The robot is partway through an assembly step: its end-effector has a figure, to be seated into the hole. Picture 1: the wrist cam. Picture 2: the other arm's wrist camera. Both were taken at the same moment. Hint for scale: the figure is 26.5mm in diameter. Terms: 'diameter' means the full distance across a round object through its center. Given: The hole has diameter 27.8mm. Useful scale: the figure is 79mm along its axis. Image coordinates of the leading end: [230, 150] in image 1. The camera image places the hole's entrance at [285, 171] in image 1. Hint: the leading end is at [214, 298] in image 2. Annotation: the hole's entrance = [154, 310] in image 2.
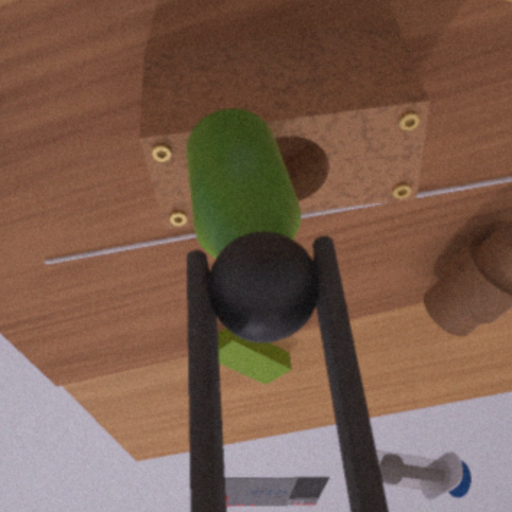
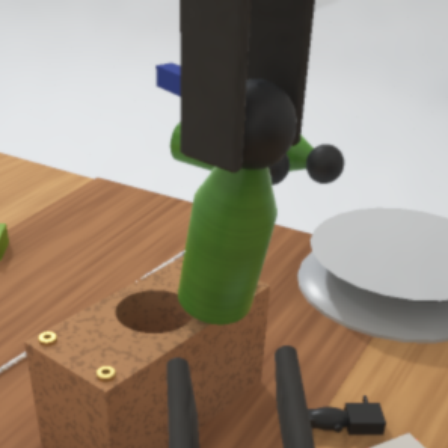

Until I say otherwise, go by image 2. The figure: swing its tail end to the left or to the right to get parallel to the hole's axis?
left
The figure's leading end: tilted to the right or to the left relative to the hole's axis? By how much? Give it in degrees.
left, 7°
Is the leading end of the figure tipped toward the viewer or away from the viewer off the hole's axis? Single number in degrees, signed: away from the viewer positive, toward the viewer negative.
13
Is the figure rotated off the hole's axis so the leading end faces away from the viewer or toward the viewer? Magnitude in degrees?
away, 13°
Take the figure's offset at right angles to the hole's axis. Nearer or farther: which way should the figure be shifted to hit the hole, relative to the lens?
Nearer
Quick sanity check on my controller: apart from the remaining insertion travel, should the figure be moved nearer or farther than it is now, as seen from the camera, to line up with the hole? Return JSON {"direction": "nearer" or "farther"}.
{"direction": "nearer"}
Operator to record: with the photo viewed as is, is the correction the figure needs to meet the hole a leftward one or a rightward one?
Leftward
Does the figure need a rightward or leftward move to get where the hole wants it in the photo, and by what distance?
Leftward, 21.1 mm
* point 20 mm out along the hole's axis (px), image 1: [292, 216]
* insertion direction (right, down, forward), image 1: [-0.05, -0.77, 0.64]
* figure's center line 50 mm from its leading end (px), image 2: [241, 178]
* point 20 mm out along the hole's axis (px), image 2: [153, 260]
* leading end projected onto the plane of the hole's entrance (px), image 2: [214, 308]
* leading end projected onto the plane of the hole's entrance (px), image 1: [230, 141]
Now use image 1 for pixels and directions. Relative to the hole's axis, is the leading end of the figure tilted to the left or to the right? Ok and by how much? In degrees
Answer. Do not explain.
left, 5°
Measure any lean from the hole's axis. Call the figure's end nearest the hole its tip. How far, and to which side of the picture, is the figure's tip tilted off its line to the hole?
5° to the left
